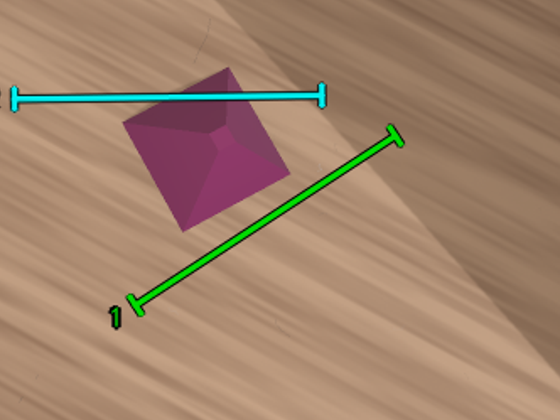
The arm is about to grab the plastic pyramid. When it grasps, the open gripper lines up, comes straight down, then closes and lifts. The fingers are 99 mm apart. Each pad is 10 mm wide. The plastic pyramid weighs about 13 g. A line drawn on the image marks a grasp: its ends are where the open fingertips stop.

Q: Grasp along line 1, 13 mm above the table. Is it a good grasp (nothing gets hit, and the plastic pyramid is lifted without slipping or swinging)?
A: No
